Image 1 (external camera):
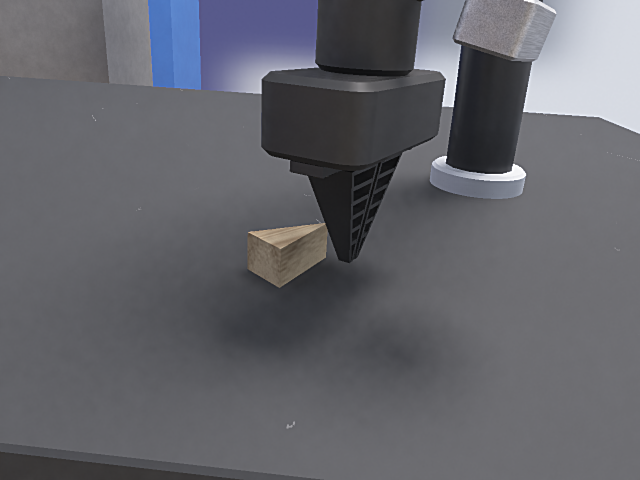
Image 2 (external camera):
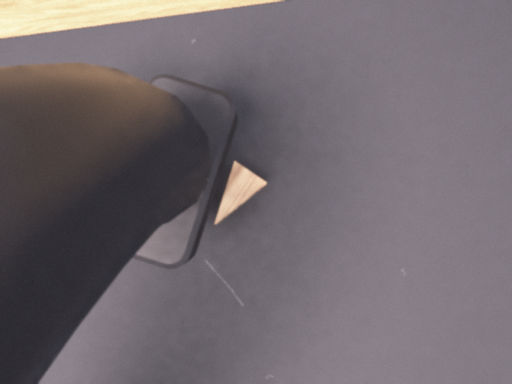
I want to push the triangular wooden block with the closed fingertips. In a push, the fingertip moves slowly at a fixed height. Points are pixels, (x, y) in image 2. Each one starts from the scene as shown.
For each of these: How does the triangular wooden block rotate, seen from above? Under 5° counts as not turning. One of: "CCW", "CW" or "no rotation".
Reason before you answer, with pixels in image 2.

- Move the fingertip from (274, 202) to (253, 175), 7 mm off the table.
Center of mass: (239, 190)
Looking along the push, its line passes 17 mm right of the center of mass.
Pushing on the right turns it counterclockwise.
Answer: CCW

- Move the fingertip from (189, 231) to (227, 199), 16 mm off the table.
Center of mass: (239, 190)
The line of the push goes through the center of mass.
The fingertip meets that side 57° from head-on, so it slides along it, and the force ends up right of the center of mass.
That turns it counterclockwise.
Answer: CCW

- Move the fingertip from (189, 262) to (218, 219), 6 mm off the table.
Center of mass: (239, 190)
Looking along the push, its line passes 1 mm left of the center of mass.
That leaves almost no lever to turn it.
Answer: no rotation
